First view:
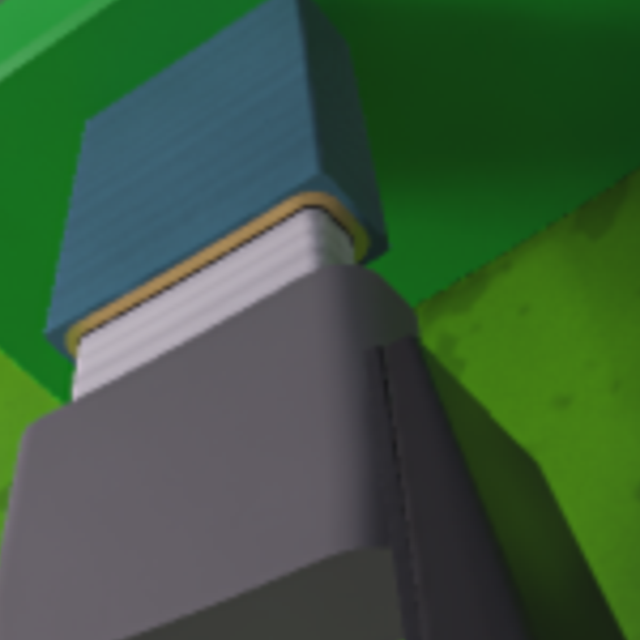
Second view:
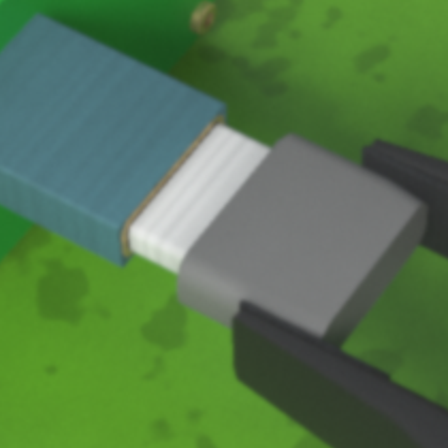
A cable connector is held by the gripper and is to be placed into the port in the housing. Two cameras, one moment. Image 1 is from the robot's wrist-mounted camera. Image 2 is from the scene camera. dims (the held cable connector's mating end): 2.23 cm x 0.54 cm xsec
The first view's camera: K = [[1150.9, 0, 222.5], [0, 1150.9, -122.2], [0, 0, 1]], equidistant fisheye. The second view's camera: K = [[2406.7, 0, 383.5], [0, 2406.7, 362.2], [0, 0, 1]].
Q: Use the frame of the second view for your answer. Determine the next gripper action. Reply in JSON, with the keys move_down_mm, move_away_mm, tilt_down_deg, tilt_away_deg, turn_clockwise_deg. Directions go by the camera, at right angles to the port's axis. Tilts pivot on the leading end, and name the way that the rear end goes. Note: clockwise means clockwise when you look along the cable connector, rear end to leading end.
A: {"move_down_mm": 0.0, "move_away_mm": 0.0, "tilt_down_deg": 0, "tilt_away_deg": 0, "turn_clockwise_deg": 0}
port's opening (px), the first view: [212, 297]
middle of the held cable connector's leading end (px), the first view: [212, 298]
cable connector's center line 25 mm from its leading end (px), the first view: [208, 572]
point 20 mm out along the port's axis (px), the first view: [209, 506]
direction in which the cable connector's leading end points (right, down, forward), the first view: [0.00, -0.33, 0.94]
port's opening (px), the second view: [174, 185]
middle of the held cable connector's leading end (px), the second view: [175, 185]
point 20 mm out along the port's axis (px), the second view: [299, 247]
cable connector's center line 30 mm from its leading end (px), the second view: [364, 280]
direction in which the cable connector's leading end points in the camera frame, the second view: [-0.86, -0.44, 0.28]
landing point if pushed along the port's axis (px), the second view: [174, 185]
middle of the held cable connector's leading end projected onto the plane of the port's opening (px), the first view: [212, 297]

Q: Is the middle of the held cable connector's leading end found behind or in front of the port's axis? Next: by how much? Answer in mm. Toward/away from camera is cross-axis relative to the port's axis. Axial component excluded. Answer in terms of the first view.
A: 0.0 mm
